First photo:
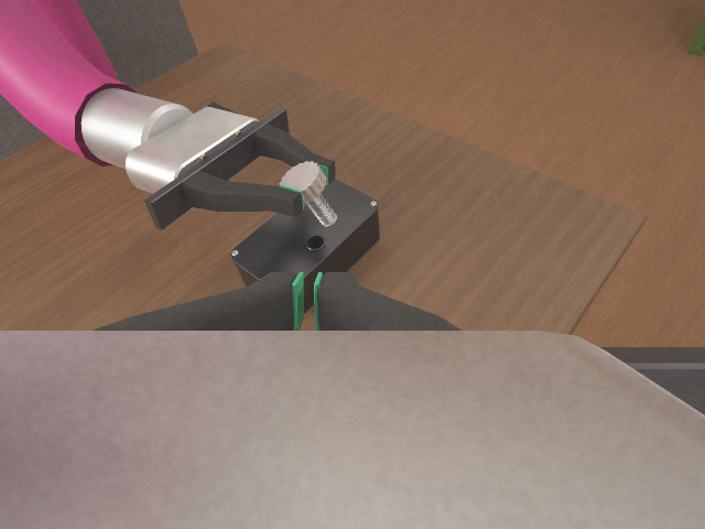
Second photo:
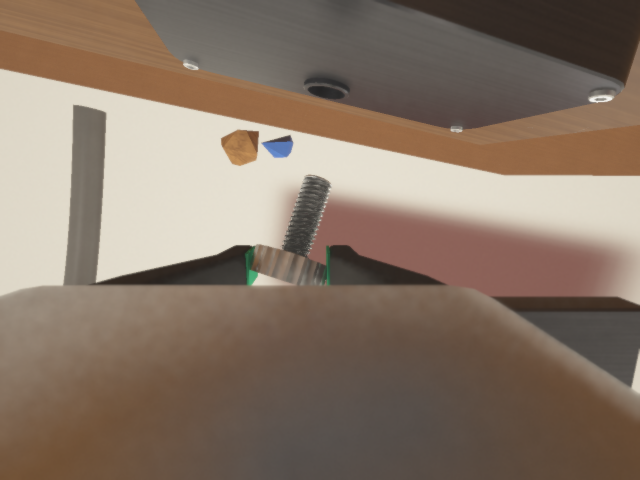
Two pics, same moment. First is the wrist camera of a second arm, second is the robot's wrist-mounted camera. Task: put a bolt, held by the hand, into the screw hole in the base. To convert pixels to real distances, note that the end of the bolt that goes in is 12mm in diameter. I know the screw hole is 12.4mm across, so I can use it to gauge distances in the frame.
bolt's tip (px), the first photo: (329, 220)
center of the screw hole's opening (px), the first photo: (315, 242)
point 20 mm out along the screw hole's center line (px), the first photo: (311, 223)
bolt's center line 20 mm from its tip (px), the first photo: (315, 200)
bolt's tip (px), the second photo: (318, 181)
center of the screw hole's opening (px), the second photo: (326, 92)
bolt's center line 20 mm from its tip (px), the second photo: (302, 228)
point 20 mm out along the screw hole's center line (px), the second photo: (316, 155)
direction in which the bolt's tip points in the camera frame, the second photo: [0.30, -0.94, 0.14]
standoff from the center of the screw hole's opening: 28.0 mm
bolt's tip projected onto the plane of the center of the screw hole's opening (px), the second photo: (330, 106)
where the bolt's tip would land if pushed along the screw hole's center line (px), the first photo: (334, 246)
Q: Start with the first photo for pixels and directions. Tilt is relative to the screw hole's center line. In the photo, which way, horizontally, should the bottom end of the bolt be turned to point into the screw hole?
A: Left
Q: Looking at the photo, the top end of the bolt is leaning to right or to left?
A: left
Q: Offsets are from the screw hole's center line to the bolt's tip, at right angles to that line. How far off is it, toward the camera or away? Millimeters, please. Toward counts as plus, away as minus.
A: +8.2 mm
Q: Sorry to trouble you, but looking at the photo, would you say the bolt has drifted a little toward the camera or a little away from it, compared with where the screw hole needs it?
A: toward
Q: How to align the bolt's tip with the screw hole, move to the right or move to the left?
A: left
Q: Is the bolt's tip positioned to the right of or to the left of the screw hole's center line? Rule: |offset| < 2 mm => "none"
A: right
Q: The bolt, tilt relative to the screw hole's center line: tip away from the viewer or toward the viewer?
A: toward
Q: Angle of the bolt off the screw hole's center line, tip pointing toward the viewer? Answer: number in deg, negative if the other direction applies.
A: 4.7
